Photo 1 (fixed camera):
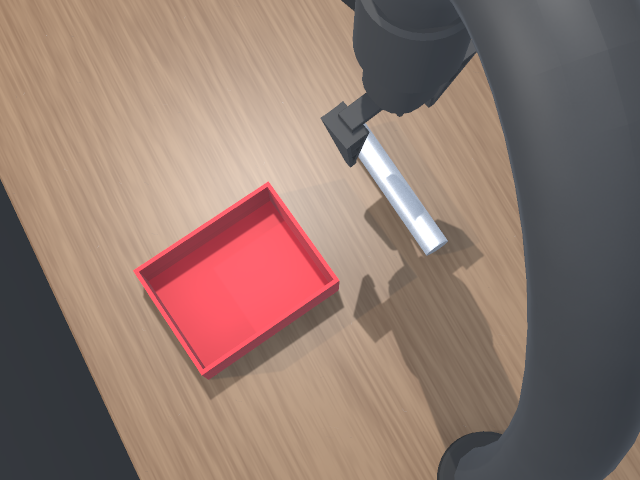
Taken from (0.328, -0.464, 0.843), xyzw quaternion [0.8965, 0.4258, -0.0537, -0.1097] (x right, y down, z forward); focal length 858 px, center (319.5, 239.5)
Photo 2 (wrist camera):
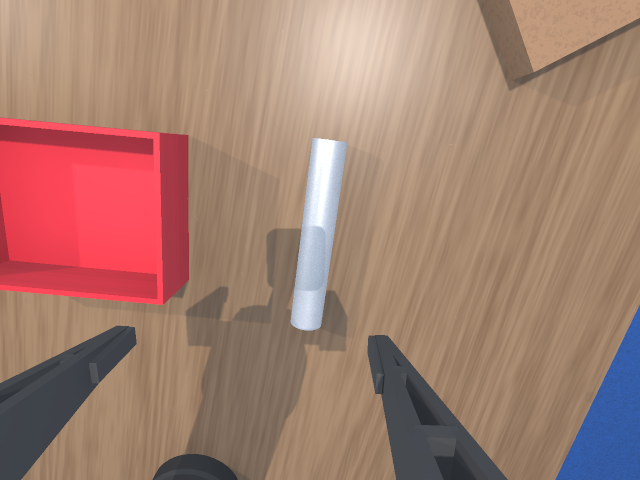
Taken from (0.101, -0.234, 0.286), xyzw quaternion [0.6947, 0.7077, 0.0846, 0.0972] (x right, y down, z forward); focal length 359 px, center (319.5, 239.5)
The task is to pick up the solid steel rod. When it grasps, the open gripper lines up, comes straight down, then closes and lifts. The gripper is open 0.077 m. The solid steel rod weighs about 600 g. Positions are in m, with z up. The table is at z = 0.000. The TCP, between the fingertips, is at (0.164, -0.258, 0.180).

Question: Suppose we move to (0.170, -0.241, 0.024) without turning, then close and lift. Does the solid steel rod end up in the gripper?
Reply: No

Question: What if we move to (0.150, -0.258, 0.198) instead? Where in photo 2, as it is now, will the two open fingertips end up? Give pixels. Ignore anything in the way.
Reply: (95, 322) and (377, 332)

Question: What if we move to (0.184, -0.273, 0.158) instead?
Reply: (134, 350) and (324, 357)
